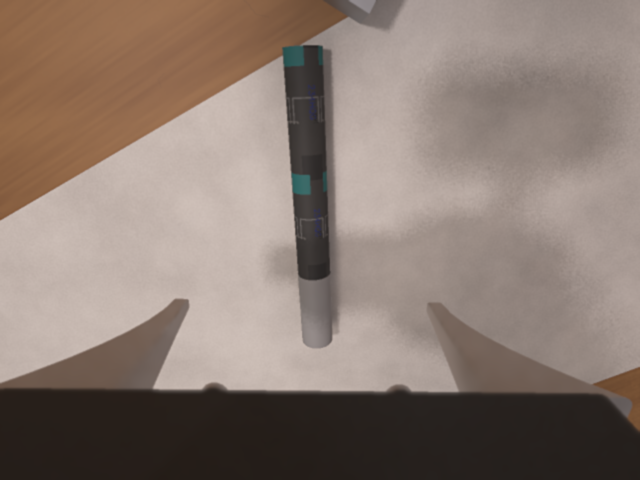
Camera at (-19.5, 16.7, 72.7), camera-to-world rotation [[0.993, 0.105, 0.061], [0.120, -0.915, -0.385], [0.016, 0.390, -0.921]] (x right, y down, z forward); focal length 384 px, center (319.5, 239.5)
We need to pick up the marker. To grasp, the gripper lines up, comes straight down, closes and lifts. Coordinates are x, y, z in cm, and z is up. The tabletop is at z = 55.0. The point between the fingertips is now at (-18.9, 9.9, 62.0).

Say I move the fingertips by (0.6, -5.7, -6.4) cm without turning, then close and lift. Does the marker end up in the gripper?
Yes.
